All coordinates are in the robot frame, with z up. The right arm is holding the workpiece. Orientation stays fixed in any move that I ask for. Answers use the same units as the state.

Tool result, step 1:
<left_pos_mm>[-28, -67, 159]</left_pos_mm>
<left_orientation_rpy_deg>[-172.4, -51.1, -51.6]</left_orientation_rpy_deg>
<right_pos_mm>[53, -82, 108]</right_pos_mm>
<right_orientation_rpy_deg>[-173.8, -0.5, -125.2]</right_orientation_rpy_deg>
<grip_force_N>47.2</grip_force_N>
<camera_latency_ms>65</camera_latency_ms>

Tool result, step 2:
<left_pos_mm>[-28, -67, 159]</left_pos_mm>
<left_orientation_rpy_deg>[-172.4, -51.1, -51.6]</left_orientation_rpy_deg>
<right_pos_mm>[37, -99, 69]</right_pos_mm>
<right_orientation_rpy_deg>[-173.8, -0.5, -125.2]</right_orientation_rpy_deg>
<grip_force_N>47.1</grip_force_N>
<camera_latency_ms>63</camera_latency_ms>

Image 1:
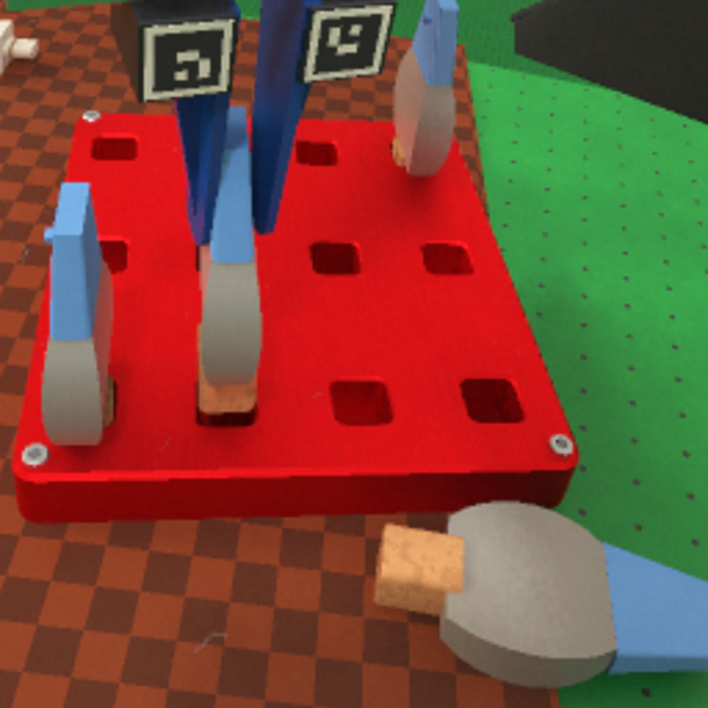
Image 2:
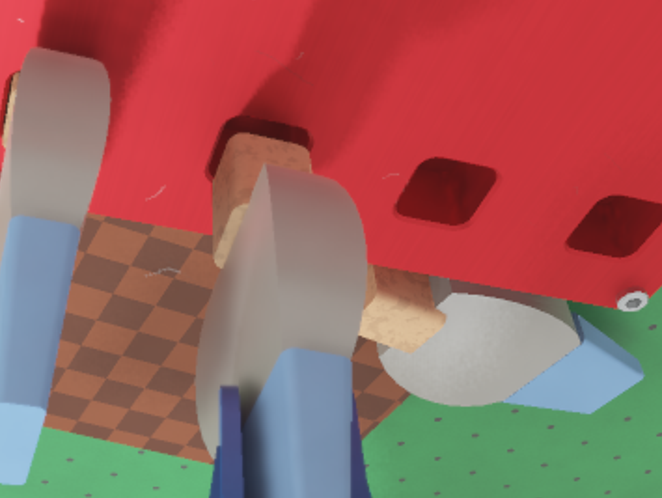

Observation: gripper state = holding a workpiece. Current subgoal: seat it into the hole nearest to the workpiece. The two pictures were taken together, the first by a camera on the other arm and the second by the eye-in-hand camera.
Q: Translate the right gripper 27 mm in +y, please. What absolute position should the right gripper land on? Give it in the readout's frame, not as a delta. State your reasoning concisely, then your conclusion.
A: Now at [37, -99, 69]
Move by [0, 27, 0]
x: 37 + 0 = 37
y: -99 + 27 = -72
z: 69 + 0 = 69
So: [37, -72, 69]
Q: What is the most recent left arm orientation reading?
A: [-172.4, -51.1, -51.6]
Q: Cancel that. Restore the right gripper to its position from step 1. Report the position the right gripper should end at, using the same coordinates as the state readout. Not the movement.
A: [53, -82, 108]
